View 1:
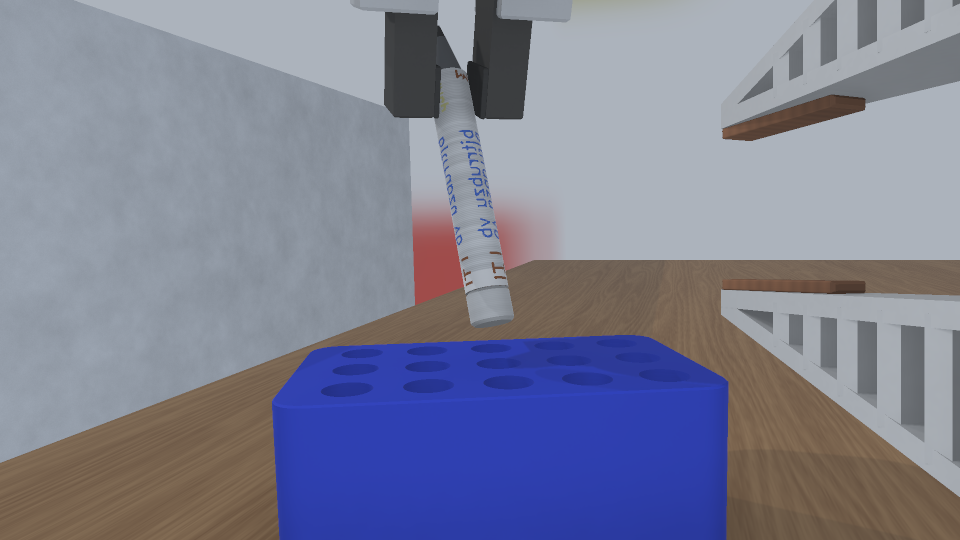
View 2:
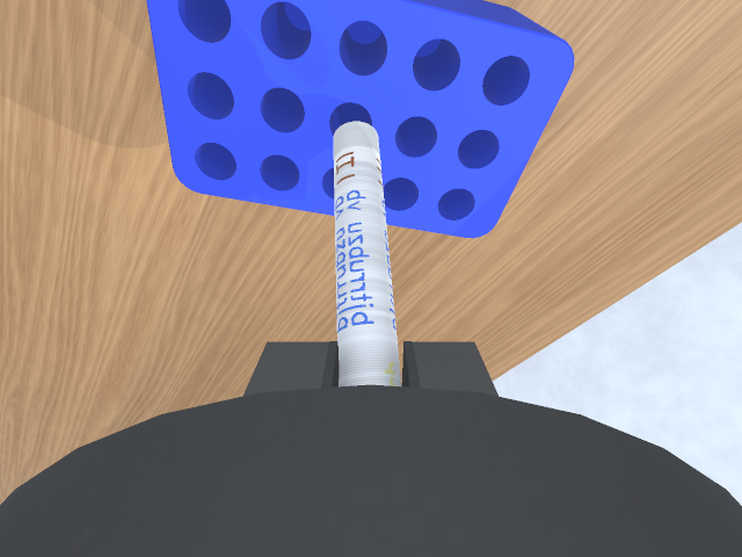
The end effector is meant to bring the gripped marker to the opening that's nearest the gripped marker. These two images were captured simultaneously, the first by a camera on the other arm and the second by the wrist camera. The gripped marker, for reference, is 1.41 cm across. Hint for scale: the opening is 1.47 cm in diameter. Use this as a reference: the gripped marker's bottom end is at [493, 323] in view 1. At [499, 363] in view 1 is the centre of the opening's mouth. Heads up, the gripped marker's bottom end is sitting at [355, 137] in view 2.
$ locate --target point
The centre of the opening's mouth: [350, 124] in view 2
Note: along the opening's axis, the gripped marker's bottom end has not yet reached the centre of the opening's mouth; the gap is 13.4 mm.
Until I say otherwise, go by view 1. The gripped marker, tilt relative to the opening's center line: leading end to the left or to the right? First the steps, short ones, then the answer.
Leading end at [493, 323]
50 mm back along its center line: [466, 179]
If it were straight, that would be at [489, 165]
The difference has a component of 24.9 px to the left
At about 3.07 px/mm, that's 24.9 / 3.07 = 8.1 mm
Its rear end leans asin(8.1 / 50) = 9° that way, so its leading end points to the right
=> Right
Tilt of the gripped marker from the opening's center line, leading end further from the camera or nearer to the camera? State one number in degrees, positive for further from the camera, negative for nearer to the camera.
-19
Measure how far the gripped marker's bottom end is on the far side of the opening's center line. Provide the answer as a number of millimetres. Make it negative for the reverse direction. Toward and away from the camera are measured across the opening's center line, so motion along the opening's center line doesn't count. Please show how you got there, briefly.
View 1: leading end at [493, 323], opening at [499, 363]
View 2: leading end at [355, 137], opening at [350, 124]
Let g be the gap along the axis, d the offset away from view 1's camera, and s the offset to the right in view 1
s ≈ -1.6 mm
In view 1 it looks 12.6 mm out along the axis: 0.97 g + 0.24 d = 12.6
In view 2 it looks 3.5 mm out along the axis: 0.36 g + 0.92 d - 0.16 s = 3.5
Solving: g = 13.4 mm, d = -1.7 mm
=> -1.7
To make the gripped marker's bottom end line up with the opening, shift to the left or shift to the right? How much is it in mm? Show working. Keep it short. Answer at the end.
Leading end at [493, 323], opening at [499, 363]
Gap along the axis ≈ 13.4 mm
Pushed straight in, it lands at [494, 364]
Its miss has a component of 5.1 px to the left
Scale that way ≈ 3.09 px/mm
Offset = 5.1 / 3.09 = 1.7 mm
=> 1.7 mm right
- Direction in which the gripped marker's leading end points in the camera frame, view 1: [0.17, 0.96, -0.23]
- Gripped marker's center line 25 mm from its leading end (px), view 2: [359, 201]
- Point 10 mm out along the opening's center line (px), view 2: [349, 136]
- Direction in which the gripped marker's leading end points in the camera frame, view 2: [-0.06, -0.89, 0.45]
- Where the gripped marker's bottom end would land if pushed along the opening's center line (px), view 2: [356, 121]
